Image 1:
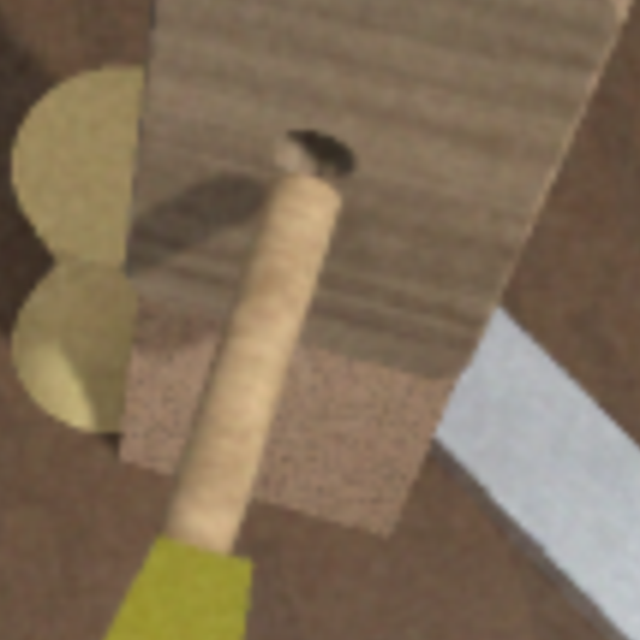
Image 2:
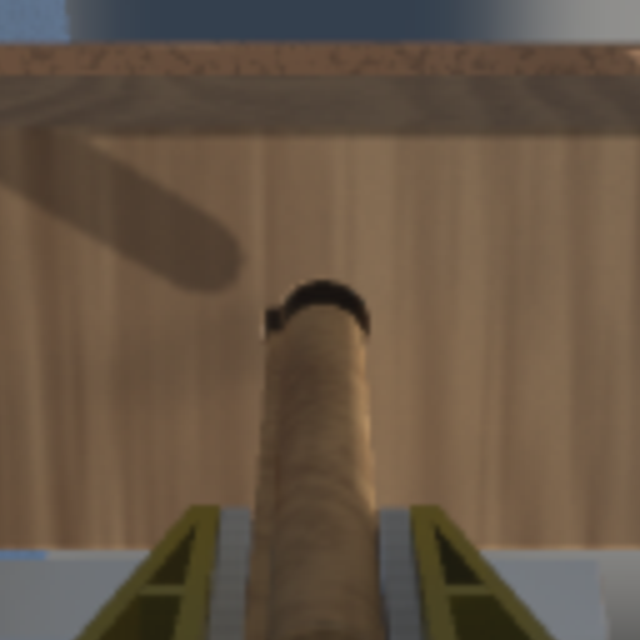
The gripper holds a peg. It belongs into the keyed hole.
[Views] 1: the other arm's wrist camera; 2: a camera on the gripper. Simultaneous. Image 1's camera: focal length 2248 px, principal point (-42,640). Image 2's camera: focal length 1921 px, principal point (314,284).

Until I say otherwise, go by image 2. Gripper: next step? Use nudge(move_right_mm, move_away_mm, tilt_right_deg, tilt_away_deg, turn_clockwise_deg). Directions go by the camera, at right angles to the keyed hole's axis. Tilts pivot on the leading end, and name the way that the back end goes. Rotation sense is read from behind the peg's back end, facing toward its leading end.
nudge(0.0, -0.3, 0, 0, 0)
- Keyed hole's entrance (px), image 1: (313,155)
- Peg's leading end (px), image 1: (305,191)
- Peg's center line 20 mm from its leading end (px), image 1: (258,339)
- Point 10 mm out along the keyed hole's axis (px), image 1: (290,227)
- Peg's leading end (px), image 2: (322,342)
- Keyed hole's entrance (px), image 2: (322,324)
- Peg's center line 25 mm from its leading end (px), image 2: (323,429)
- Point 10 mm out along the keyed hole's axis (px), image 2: (322,355)
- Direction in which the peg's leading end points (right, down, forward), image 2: [0.00, -0.29, 0.96]
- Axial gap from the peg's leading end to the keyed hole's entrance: 4.9 mm
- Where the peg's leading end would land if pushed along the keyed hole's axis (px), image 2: (322,327)
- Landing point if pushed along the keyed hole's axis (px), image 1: (316,156)
